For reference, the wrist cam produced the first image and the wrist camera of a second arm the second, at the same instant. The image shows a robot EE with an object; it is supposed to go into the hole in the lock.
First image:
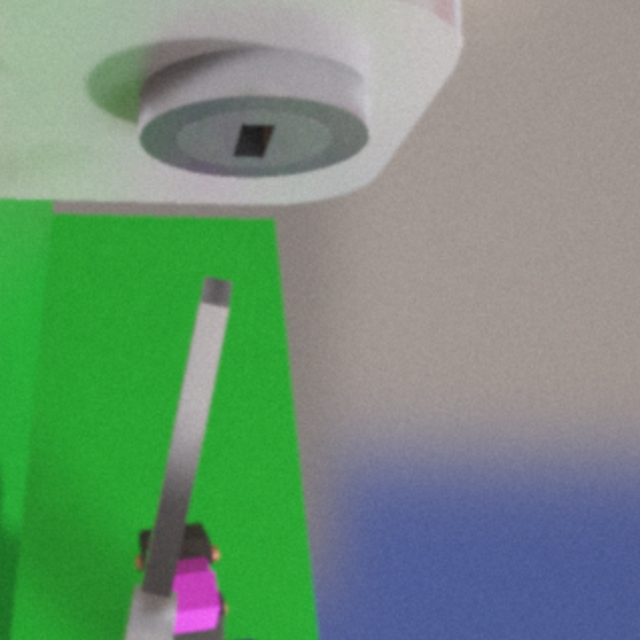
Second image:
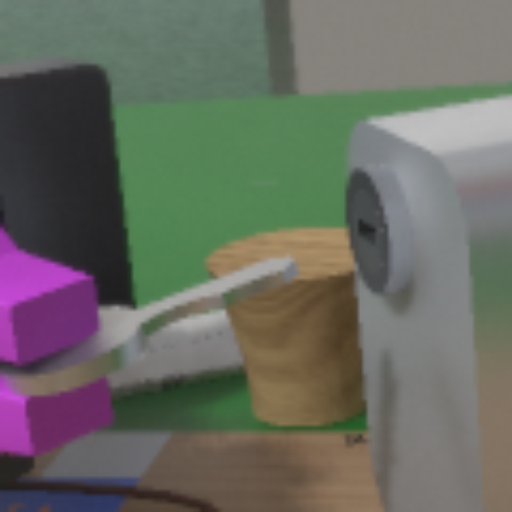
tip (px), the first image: (217, 281)
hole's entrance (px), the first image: (253, 141)
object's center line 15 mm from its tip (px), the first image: (183, 451)
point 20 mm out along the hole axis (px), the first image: (253, 364)
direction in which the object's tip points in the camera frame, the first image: [0.20, -0.96, 0.21]
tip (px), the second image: (294, 265)
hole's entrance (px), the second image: (367, 231)
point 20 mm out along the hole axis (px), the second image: (248, 253)
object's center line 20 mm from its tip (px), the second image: (178, 309)
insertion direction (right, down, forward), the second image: [0.96, -0.19, 0.22]
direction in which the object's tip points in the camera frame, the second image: [0.92, -0.36, 0.14]
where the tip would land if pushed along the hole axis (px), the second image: (370, 251)
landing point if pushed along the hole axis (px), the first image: (218, 142)

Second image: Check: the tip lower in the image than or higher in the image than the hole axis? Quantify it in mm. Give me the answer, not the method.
3.1 mm lower

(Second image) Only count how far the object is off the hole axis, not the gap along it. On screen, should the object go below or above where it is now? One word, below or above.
above

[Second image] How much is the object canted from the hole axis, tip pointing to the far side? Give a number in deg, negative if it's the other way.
-4

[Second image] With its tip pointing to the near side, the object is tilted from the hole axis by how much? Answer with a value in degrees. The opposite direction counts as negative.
4

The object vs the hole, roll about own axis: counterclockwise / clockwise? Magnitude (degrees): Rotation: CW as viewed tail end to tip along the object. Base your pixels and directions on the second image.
0°

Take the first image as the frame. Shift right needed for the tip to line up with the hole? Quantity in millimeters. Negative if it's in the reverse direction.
3.1

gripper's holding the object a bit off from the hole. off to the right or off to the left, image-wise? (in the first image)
to the left
